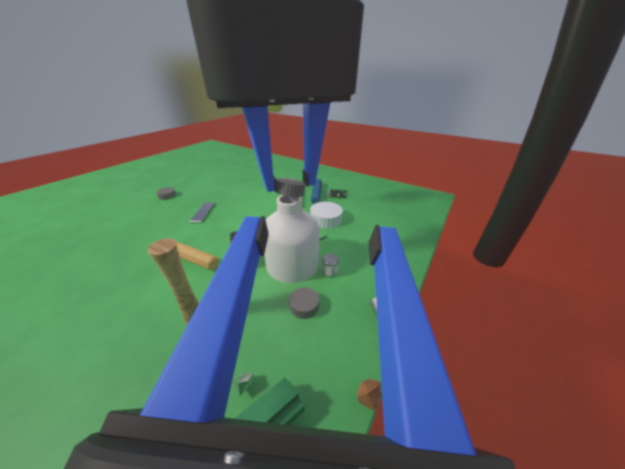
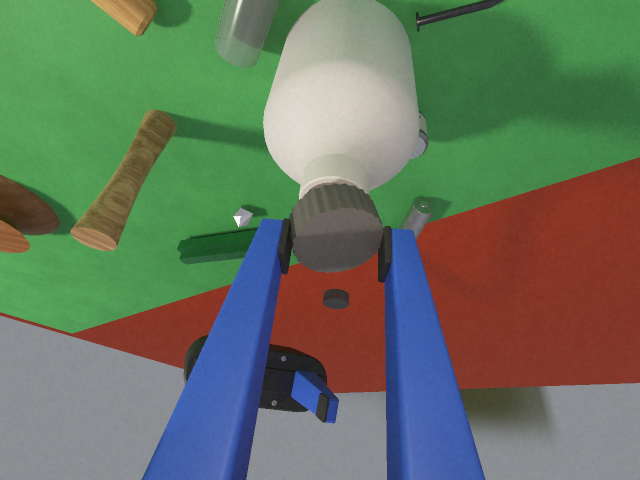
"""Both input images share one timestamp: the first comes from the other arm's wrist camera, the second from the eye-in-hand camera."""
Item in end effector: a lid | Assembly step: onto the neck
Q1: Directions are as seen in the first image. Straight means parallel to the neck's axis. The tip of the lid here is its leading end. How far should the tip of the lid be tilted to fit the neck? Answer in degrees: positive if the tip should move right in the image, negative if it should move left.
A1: +11°

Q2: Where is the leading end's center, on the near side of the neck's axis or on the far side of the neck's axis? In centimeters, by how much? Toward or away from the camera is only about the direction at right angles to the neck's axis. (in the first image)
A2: Near side, 0.04 cm

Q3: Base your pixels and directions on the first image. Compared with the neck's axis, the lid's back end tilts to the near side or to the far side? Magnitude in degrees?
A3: Far side, 13°

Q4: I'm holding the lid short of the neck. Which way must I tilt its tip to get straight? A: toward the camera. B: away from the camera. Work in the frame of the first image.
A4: B
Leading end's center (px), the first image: (289, 192)
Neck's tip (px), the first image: (289, 199)
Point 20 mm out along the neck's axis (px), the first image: (288, 182)
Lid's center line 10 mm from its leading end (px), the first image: (290, 184)
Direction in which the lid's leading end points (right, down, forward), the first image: [-0.17, 0.91, 0.37]
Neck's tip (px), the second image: (333, 202)
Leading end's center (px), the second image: (332, 218)
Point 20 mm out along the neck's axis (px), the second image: (330, 244)
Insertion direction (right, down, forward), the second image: [0.09, -0.82, 0.56]
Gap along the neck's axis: 0.79 cm
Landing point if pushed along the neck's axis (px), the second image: (333, 203)
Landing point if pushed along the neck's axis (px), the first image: (289, 199)
